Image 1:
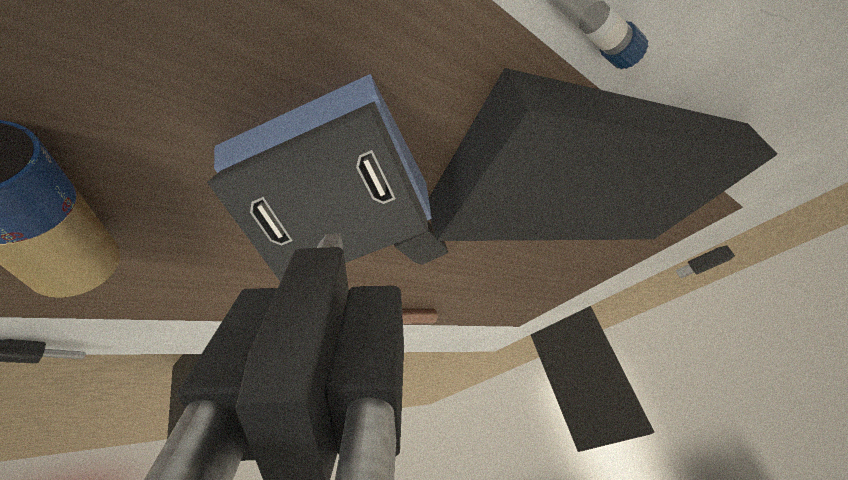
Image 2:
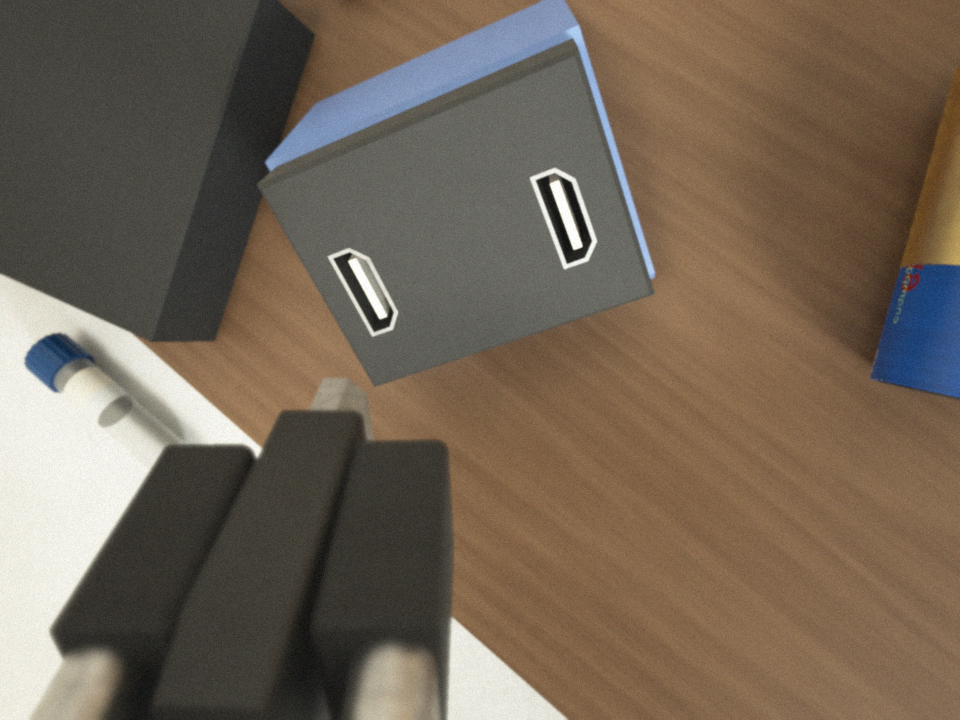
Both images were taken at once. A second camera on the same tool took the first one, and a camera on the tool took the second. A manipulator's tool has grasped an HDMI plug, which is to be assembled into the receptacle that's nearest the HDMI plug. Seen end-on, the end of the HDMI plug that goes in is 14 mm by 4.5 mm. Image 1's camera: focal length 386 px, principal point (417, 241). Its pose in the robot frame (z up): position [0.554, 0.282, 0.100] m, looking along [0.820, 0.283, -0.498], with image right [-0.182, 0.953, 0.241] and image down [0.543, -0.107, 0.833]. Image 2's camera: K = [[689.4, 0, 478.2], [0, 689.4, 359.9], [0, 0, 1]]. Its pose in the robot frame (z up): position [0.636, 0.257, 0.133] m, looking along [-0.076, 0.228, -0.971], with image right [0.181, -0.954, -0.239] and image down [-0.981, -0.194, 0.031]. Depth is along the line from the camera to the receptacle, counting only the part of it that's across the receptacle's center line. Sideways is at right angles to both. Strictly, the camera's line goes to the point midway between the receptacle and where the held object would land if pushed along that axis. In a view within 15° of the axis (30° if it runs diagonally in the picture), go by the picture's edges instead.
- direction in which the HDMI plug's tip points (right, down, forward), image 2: [0.05, -0.52, 0.85]
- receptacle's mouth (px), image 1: (374, 179)
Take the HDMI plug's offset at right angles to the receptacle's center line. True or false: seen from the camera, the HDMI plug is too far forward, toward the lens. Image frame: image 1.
False
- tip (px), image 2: (352, 429)
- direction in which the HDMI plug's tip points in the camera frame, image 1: [-0.05, -0.49, 0.87]
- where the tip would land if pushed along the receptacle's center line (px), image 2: (403, 278)
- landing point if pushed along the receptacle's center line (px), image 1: (353, 188)
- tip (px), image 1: (333, 265)
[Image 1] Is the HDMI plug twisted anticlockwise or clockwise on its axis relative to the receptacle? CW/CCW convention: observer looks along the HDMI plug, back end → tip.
clockwise
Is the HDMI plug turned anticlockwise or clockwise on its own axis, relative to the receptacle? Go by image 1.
clockwise
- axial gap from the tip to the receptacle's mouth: 40.1 mm
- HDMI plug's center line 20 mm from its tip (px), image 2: (305, 569)
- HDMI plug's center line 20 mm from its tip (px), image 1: (315, 338)
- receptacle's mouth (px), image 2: (367, 291)
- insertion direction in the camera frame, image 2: [0.05, -0.52, 0.85]
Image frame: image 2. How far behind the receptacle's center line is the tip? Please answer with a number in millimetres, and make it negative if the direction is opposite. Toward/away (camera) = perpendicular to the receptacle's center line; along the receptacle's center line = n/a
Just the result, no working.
-4.7
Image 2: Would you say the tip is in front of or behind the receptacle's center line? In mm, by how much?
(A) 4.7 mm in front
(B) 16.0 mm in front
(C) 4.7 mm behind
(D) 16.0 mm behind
A
